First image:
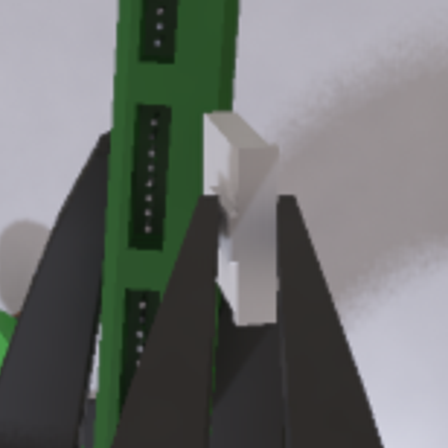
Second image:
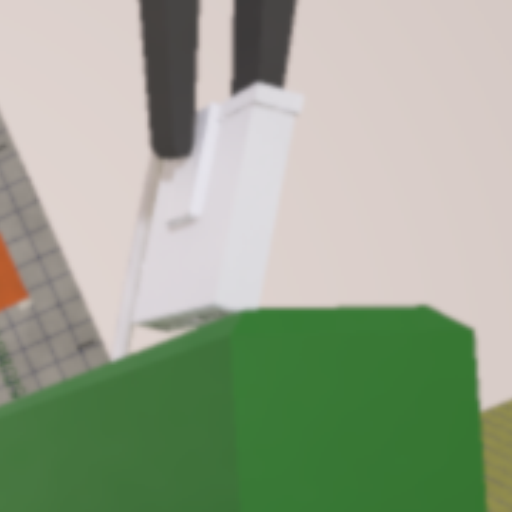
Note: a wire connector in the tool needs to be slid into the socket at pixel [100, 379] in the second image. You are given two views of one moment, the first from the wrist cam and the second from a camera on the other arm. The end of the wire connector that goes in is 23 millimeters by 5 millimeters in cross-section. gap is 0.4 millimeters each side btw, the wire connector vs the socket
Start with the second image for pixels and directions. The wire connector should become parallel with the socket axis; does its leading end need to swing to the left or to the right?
right
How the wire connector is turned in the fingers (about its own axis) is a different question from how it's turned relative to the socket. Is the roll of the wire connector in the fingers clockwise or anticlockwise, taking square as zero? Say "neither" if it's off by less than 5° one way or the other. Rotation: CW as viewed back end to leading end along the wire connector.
neither
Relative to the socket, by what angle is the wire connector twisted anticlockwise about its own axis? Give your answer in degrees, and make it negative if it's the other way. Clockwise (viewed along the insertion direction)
+4
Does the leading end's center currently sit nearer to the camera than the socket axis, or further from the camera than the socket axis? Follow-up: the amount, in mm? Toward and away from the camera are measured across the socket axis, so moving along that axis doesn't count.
further, 5 mm
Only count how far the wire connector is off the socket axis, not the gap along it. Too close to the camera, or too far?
Too far.
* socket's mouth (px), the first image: (149, 177)
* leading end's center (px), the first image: (219, 184)
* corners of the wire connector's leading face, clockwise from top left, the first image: (203, 112), (235, 111), (235, 254), (203, 257)
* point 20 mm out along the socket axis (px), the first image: (137, 209)
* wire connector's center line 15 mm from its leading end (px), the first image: (241, 215)
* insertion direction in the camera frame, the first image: [0.00, -0.13, 0.99]
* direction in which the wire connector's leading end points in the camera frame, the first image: [-0.23, -0.18, 0.96]
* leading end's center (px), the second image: (189, 320)
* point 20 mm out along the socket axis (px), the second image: (92, 207)
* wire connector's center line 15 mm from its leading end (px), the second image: (214, 195)
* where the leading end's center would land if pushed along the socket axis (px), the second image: (192, 378)
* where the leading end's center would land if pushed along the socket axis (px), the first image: (220, 175)
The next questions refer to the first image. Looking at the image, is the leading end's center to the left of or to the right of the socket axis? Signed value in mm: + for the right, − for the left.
+11
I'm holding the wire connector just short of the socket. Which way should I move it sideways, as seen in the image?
Left.
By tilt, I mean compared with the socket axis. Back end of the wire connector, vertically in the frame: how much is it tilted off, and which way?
4°, down
